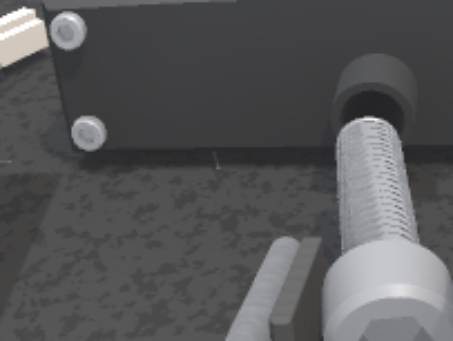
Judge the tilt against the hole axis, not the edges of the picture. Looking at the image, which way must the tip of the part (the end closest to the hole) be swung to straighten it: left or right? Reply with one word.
right
